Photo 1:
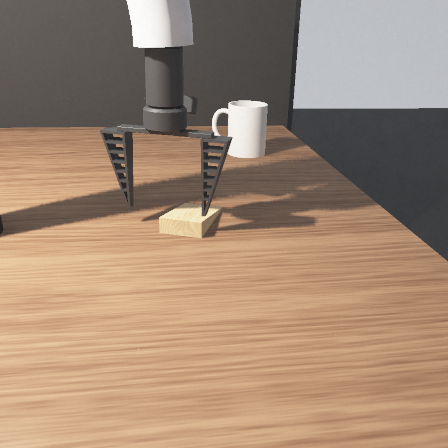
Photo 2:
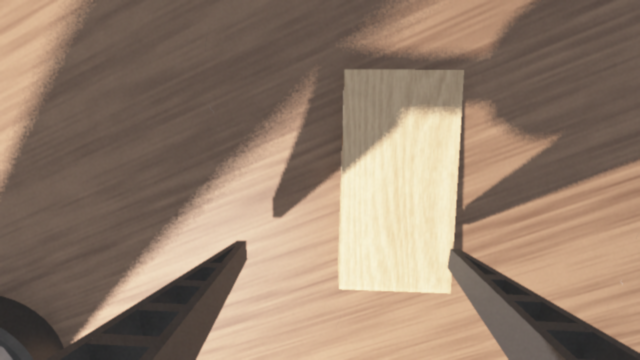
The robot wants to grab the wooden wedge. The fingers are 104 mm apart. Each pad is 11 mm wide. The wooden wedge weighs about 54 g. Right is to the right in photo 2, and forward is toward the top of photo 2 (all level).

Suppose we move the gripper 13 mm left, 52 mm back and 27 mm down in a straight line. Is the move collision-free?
No.
